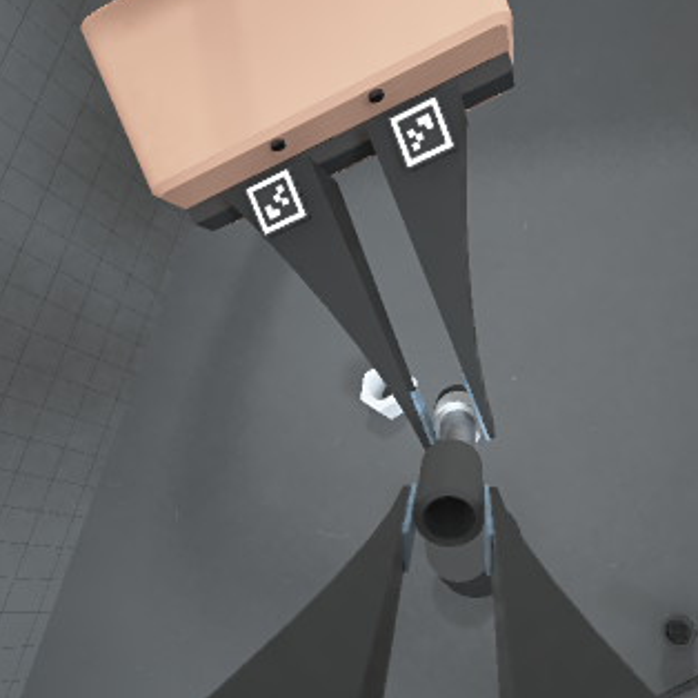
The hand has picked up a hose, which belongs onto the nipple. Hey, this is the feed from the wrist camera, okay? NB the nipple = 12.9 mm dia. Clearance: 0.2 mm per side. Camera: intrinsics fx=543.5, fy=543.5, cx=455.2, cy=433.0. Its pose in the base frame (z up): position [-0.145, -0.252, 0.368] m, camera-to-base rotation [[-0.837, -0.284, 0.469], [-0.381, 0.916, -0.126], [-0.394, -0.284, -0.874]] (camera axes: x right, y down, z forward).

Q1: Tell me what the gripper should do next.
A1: Tilt the hose's back end 7° to the near side, pivoting on its leading end. Move the hose 1.7 mm right. Then slide it straight on.

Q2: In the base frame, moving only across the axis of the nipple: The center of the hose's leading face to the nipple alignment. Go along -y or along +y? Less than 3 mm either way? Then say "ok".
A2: ok

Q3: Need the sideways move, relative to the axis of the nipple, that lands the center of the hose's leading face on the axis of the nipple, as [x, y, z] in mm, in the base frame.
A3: [-1.4, -0.6, -0.7]

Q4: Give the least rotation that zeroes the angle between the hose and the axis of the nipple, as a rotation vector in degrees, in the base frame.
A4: [6, 2, 3]

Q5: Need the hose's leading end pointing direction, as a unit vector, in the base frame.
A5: [0.53, -0.53, -0.66]

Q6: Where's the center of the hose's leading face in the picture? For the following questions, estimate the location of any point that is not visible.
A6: (451, 465)

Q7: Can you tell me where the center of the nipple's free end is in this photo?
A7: (457, 455)

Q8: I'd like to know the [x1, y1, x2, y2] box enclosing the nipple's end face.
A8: [441, 439, 473, 469]

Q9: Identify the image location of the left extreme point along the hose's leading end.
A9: (421, 464)

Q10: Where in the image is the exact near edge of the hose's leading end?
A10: (452, 438)

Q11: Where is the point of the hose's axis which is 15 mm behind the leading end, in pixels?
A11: (450, 492)

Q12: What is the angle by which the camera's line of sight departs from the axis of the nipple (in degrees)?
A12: 21

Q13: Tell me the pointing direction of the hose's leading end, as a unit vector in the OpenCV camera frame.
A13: [0.02, -0.44, 0.90]

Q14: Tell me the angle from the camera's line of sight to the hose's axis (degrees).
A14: 30

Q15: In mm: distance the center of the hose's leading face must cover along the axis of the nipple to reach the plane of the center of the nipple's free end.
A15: 8.6 mm

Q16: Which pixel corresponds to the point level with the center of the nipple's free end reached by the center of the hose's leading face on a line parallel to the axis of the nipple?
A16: (452, 454)

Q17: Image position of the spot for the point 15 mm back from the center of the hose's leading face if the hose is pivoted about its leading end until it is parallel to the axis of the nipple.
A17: (450, 486)
